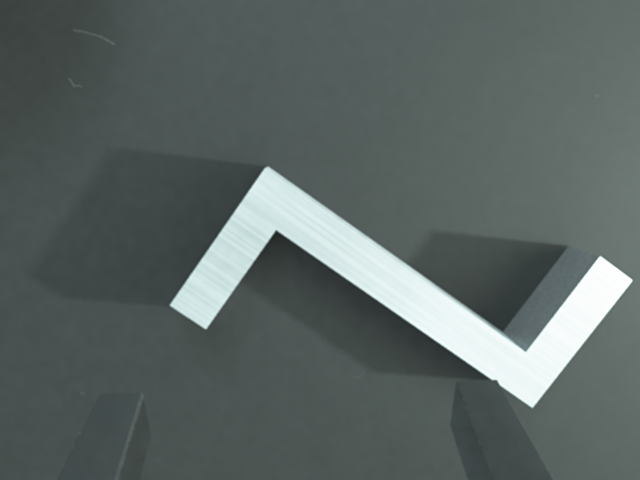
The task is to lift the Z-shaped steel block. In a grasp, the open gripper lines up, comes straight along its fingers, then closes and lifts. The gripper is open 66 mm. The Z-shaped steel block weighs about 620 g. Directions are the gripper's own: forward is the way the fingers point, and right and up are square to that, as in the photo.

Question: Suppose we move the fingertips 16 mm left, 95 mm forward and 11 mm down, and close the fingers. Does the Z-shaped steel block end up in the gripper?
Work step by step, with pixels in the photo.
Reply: Open fingertips: (162, 247) and (344, 242)
Their height above the table: 13 mm
Way in: a finger hits the Z-shaped steel block at (348, 277).
Answer: No
